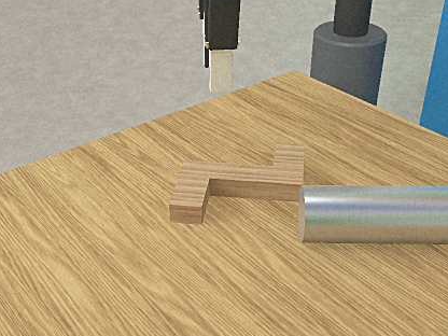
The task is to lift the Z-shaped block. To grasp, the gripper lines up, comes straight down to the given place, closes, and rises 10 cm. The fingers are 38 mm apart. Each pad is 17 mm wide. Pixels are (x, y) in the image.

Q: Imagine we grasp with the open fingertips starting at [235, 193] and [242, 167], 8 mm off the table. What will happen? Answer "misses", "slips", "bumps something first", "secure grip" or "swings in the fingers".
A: secure grip
